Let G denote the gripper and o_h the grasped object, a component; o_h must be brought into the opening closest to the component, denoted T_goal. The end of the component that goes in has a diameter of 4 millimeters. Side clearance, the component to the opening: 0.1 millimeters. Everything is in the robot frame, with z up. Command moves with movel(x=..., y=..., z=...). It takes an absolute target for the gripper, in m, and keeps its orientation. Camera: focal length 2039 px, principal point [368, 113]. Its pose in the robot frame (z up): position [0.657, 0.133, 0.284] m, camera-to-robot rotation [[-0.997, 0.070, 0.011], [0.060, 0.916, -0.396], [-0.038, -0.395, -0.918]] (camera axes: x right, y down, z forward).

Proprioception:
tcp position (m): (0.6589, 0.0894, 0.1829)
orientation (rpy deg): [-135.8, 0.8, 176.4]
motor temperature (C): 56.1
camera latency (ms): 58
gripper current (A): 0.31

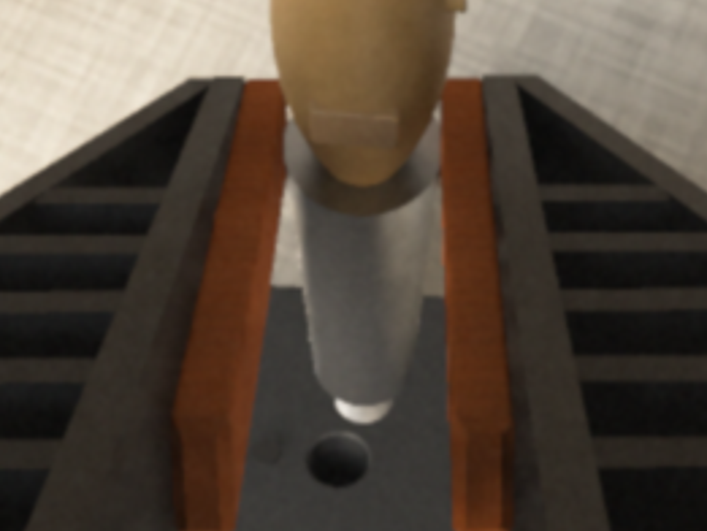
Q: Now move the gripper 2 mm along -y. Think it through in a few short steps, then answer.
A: Now at (0.6589, 0.0894, 0.1829)
Move by (0.0000, -0.0020, 0.0000)
x: 0.6589 + 0.0000 = 0.6589
y: 0.0894 - 0.0020 = 0.0874
z: 0.1829 + 0.0000 = 0.1829
Answer: movel(x=0.6589, y=0.0874, z=0.1829)

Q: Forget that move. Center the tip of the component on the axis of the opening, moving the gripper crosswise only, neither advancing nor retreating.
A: movel(x=0.6608, y=0.0893, z=0.1829)
